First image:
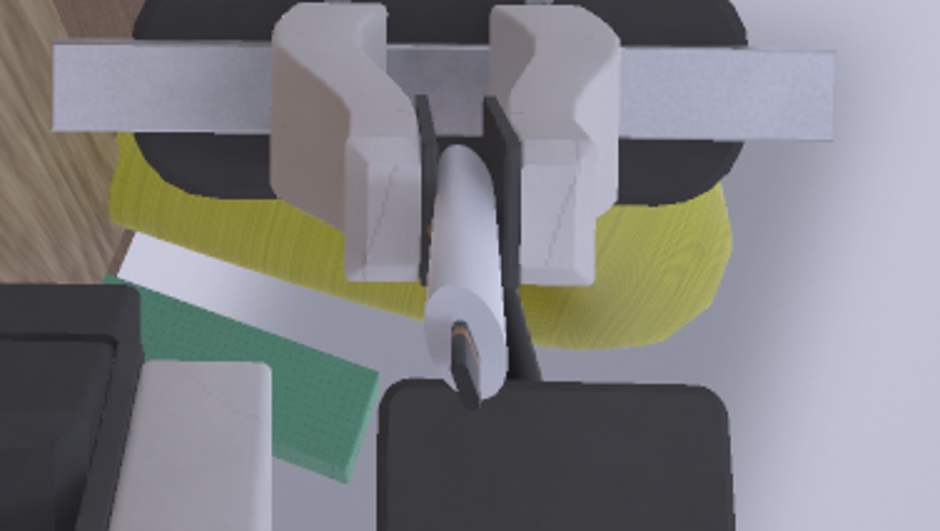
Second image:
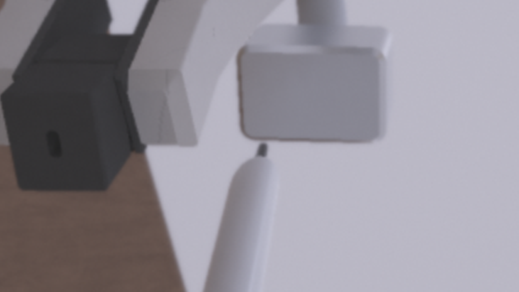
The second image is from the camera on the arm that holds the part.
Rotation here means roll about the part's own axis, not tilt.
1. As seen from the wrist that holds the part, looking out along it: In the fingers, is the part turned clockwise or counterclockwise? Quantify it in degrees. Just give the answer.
clockwise, 21°

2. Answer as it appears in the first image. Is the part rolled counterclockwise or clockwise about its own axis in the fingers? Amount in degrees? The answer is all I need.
counterclockwise, 21°

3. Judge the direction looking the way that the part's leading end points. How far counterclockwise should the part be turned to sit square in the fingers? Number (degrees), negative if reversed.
21

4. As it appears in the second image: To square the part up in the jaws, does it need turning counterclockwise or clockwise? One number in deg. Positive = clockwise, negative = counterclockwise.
-21
